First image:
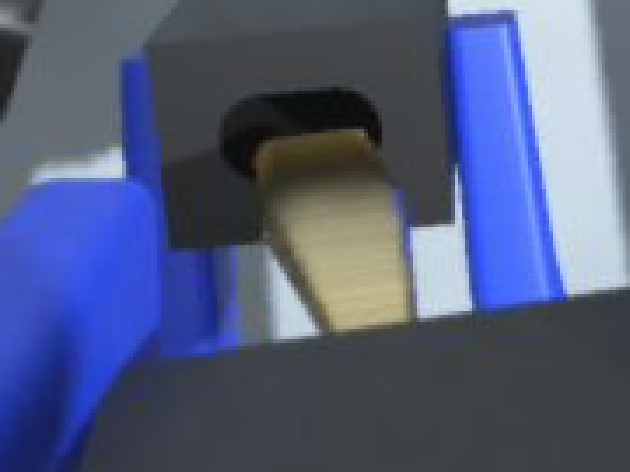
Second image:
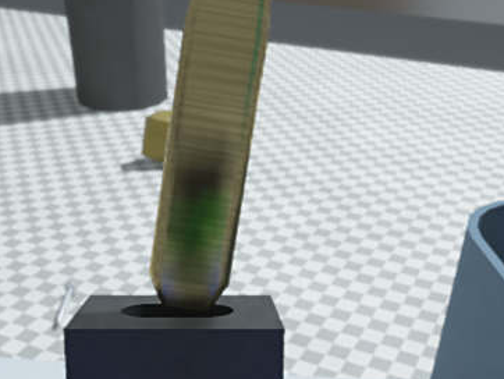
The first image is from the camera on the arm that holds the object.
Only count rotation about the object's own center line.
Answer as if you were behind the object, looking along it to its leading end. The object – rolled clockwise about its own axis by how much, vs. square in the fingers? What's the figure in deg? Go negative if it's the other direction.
-6

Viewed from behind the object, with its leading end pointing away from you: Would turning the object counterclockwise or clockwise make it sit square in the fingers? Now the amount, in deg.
6° clockwise
